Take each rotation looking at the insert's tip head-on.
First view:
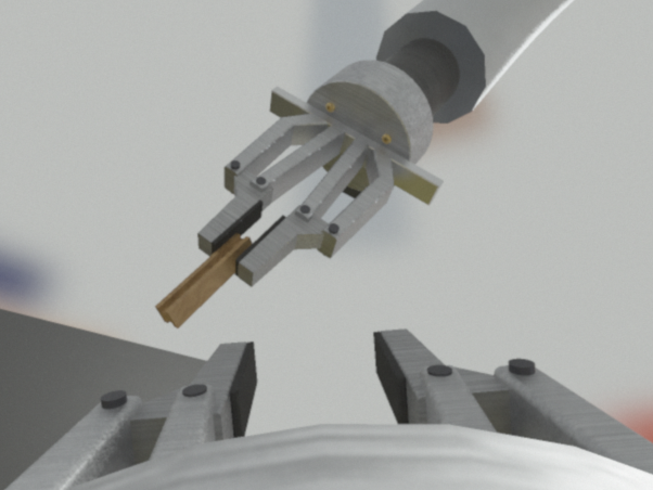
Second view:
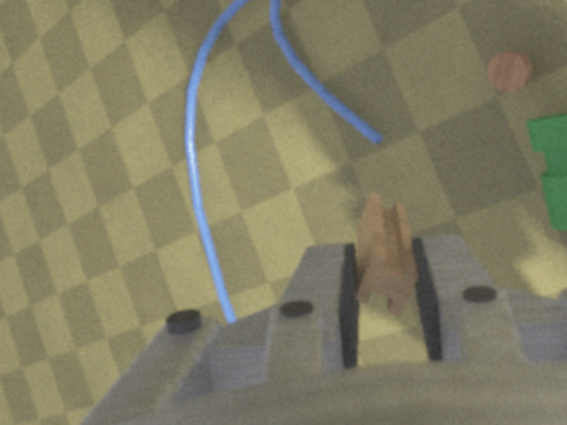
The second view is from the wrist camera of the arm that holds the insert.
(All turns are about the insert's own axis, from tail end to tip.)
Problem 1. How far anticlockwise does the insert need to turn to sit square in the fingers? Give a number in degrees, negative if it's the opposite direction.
-27
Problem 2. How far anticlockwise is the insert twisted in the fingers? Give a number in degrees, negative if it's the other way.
27
